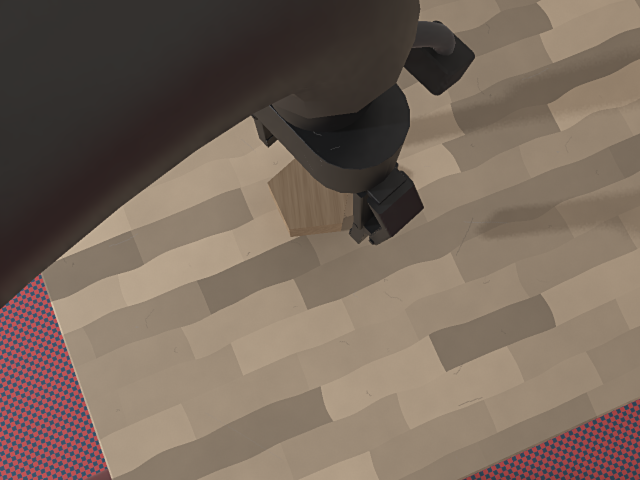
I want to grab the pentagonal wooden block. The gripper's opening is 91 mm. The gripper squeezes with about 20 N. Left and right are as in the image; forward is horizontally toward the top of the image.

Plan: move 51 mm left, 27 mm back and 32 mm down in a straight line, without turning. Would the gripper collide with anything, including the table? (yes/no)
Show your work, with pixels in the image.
Path of the gripper's tip: (319, 180) to (256, 223)
Height above the table: 61 mm to 30 mm
Nothing is in the way.
Answer: no
